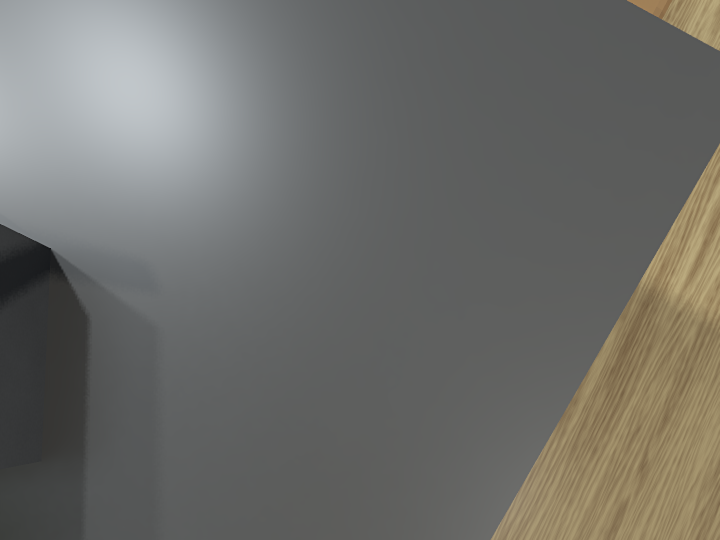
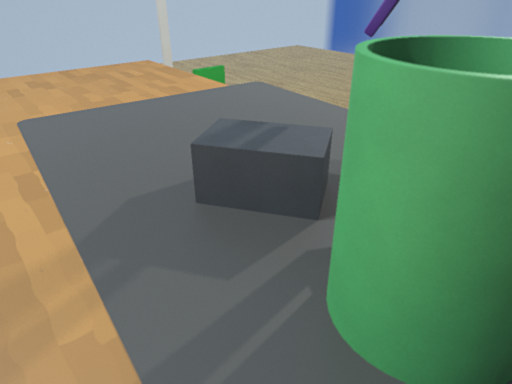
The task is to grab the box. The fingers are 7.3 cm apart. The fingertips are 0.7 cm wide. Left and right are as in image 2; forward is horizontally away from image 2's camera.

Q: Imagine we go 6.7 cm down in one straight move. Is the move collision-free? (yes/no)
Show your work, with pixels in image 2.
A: Path of the gripper's tip: (372, 29) to (361, 112)
Height above the table: 8.8 cm to 2.1 cm
Nothing is in the way.
Answer: yes
